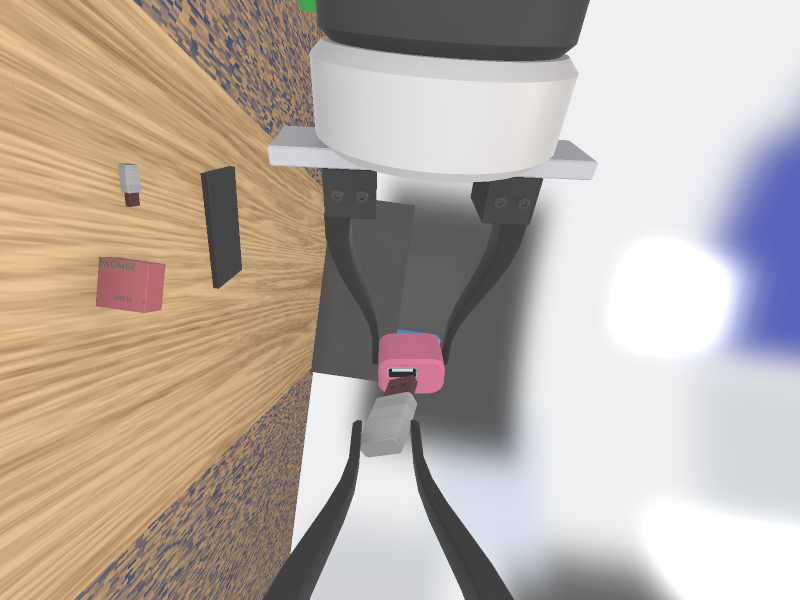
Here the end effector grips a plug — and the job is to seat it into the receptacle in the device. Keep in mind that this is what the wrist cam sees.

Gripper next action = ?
Swing the plug's back end 16.3° right, pivoting on its tip. Turn it 28.1° clockwise, as seen from its back end. Shift the plug 5 mm away from the camera. Then guide it straight in.

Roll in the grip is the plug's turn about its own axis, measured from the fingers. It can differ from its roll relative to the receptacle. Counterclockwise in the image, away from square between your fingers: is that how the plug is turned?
Yes

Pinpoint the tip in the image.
(403, 381)

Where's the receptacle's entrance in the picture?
(402, 372)

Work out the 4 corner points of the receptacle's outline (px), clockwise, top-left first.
(388, 368), (416, 368), (415, 377), (388, 377)

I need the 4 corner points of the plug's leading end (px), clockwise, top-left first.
(389, 379), (413, 374), (418, 382), (393, 387)

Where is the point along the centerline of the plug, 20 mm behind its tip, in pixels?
(391, 416)

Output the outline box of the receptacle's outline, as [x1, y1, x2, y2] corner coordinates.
[388, 368, 416, 377]

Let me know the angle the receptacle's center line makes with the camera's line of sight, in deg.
40.0°

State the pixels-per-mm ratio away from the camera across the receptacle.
1.7

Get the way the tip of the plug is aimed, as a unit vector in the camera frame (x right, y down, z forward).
[0.25, -0.49, 0.84]

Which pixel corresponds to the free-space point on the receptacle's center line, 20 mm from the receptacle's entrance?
(404, 404)

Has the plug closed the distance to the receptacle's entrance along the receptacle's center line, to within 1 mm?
No

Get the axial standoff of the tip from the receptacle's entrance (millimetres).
11 mm

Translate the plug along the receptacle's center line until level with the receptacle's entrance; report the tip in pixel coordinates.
(402, 364)

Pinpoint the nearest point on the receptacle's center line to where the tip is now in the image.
(403, 389)
